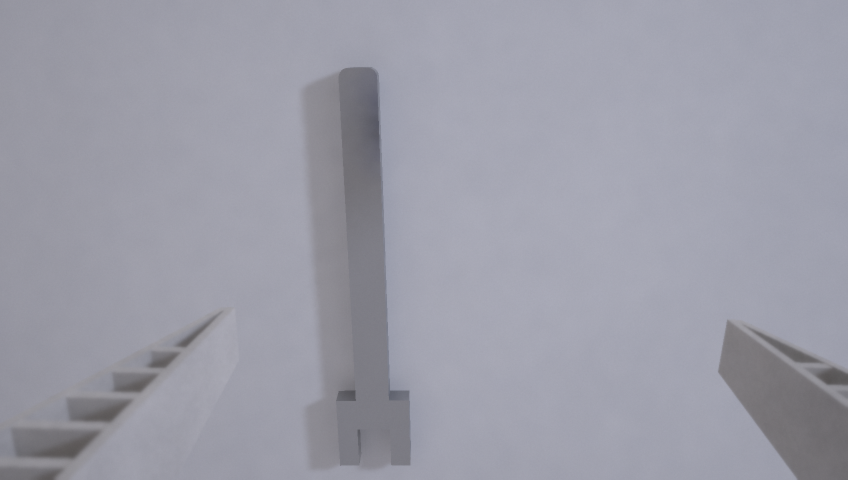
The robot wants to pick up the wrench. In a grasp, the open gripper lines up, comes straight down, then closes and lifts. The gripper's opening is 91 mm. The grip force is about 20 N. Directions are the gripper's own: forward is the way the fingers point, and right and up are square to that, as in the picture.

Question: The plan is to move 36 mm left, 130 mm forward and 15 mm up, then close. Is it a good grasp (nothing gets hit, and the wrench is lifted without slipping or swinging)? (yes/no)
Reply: yes

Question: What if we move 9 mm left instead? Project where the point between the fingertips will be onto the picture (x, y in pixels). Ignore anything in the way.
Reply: (429, 337)

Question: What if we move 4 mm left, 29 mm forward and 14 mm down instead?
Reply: (449, 338)
